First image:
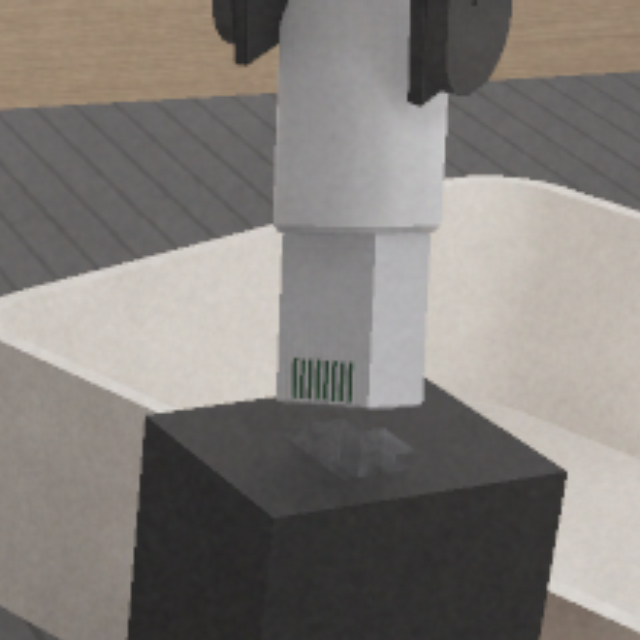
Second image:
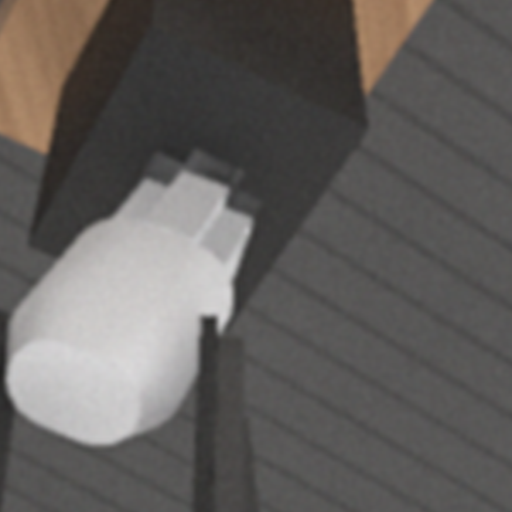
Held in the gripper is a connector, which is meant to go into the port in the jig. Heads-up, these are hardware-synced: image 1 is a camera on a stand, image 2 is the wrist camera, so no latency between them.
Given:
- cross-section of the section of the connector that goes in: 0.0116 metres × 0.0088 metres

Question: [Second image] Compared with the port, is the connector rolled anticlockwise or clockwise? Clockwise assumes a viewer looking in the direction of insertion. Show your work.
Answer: Across its tip, its midline runs from (138, 206) to (244, 246)
Matched to the port, that would run from (142, 196) to (238, 256)
So it's rolled about 13° anticlockwise
Answer: Anticlockwise

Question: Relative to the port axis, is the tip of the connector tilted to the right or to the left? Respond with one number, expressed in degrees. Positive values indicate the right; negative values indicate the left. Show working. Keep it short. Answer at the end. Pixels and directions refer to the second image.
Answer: Tip at (190, 226)
30 mm back along its center line: (104, 347)
If it were straight, that would be at (178, 418)
The difference has a component of 77.4 px to the left
At about 11.67 px/mm, that's 77.4 / 11.67 = 6.6 mm
Its back end leans asin(6.6 / 30) = 13° that way, so its tip points to the right
Answer: 13

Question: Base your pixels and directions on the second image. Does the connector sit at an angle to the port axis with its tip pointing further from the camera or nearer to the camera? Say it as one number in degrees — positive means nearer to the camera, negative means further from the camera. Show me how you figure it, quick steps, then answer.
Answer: Tip at (190, 226)
30 mm back along its center line: (104, 347)
If it were straight, that would be at (178, 418)
The difference has a component of 55.0 px nearer to the camera
At about 8.91 px/mm, that's 55.0 / 8.91 = 6.2 mm
Its back end leans asin(6.2 / 30) = 12° that way, so its tip points further from the camera
Answer: -12

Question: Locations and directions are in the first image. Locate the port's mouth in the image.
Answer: (344, 448)

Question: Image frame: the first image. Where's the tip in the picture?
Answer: (348, 404)

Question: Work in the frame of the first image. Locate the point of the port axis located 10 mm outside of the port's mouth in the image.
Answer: (356, 342)

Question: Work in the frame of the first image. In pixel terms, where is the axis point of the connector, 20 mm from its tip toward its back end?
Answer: (358, 173)

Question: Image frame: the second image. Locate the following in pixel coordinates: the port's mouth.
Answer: (192, 203)

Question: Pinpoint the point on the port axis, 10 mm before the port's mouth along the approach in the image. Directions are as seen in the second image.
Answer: (189, 257)

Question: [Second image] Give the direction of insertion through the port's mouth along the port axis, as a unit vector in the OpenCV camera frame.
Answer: [0.08, -0.62, 0.78]

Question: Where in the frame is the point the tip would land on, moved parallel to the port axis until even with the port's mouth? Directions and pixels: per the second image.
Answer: (192, 203)

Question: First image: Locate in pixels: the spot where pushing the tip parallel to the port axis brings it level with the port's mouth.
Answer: (342, 448)
